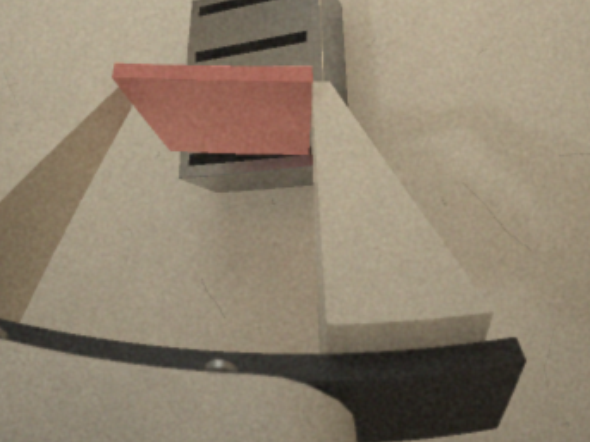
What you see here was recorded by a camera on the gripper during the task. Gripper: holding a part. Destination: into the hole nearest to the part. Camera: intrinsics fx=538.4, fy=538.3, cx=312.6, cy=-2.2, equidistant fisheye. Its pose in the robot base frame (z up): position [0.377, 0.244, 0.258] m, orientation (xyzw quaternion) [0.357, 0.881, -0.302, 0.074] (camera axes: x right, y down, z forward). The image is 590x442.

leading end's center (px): (238, 148)
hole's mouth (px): (246, 154)
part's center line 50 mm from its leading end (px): (223, 110)
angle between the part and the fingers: 45°
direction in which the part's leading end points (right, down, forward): [-0.02, 0.52, 0.85]
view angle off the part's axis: 17°
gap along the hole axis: 12.7 mm
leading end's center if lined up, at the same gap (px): (233, 147)
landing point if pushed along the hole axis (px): (251, 155)
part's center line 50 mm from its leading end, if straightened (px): (176, 113)
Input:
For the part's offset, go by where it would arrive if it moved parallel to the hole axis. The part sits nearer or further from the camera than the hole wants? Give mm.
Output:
Nearer, 2.6 mm.
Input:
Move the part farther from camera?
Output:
Yes
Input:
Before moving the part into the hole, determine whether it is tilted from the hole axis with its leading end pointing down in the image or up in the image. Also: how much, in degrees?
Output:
down, 11°
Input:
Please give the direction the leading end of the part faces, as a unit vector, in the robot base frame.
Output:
[0.29, -0.22, -0.93]
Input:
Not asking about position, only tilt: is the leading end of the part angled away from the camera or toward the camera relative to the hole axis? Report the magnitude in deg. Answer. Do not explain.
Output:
away, 19°
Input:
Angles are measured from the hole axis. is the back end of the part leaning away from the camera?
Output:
no
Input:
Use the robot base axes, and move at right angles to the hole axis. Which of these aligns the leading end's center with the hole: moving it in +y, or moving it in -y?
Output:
-y
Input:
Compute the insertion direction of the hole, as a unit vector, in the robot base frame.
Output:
[0.00, 0.00, -1.00]
